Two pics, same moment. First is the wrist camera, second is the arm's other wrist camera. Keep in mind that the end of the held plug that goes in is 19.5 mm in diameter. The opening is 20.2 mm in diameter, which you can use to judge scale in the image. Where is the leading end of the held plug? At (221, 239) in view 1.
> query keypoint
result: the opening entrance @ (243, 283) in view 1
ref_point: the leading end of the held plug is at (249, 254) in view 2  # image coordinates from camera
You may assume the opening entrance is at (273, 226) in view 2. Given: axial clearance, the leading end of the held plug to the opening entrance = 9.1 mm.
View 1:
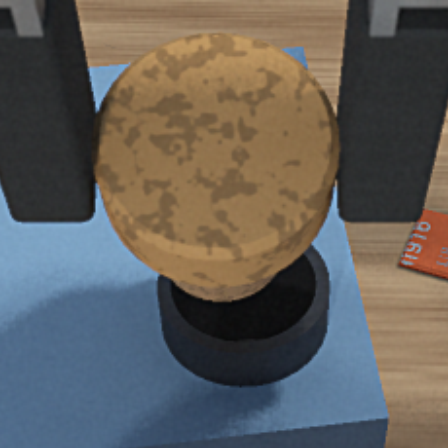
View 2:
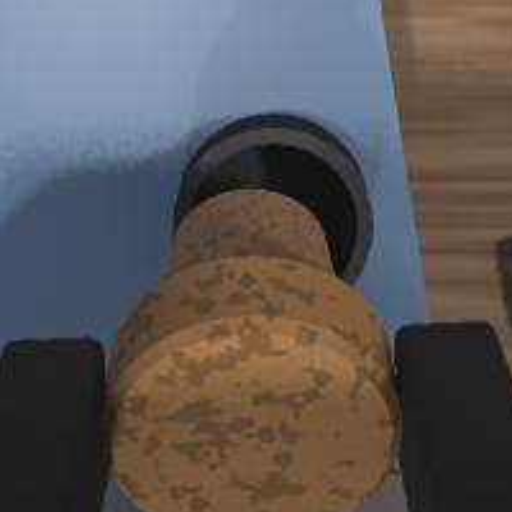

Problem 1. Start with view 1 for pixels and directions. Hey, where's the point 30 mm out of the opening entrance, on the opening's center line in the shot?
(237, 113)

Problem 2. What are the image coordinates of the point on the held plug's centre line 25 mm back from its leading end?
(215, 146)

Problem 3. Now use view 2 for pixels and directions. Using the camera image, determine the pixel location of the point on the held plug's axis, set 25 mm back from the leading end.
(252, 430)

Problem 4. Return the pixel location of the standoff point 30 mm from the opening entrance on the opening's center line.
(274, 330)

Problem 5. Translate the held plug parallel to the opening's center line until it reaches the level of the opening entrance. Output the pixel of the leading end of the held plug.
(251, 228)

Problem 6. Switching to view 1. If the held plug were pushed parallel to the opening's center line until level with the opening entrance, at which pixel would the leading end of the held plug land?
(224, 284)

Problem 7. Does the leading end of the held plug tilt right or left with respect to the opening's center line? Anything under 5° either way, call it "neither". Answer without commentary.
neither

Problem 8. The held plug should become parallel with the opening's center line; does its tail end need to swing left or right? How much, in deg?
0°

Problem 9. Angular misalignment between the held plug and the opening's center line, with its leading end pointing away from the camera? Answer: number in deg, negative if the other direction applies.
19

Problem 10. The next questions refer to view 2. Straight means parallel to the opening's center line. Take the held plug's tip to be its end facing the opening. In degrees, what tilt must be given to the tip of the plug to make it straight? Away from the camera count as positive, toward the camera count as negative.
+19°
